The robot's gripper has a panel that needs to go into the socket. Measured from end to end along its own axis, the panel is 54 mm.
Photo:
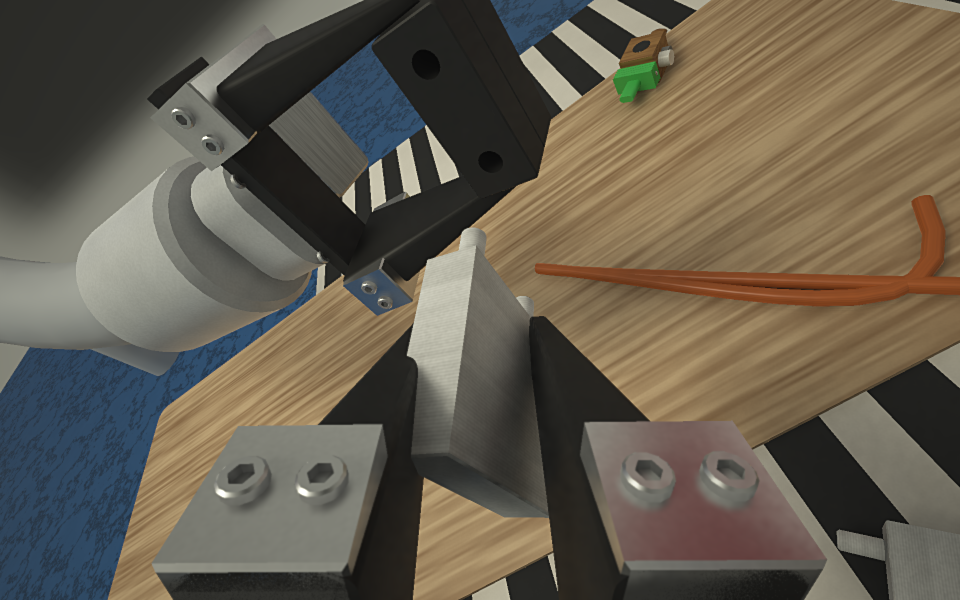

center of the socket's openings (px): (460, 117)
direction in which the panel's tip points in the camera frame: [0.10, -0.81, 0.58]
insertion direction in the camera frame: [0.23, -0.77, 0.59]
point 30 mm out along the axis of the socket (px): (425, 194)
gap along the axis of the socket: 24.2 mm
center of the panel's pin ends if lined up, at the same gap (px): (433, 177)
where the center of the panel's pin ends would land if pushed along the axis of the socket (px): (516, 208)
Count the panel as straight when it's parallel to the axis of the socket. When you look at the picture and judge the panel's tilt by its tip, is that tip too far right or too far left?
The tip is too far left.
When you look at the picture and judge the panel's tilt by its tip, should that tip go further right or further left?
The tip should go further right.
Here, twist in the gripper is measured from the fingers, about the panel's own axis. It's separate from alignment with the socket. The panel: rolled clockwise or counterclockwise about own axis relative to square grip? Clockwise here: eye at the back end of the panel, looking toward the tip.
counterclockwise
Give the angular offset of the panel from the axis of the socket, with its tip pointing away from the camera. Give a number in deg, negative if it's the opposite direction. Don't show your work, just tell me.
0
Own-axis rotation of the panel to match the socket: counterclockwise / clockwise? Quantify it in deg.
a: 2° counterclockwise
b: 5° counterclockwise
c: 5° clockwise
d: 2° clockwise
b
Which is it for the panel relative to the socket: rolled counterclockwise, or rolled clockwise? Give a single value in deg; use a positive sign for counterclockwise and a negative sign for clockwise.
-5
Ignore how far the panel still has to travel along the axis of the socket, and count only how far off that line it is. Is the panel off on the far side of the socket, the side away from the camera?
Yes
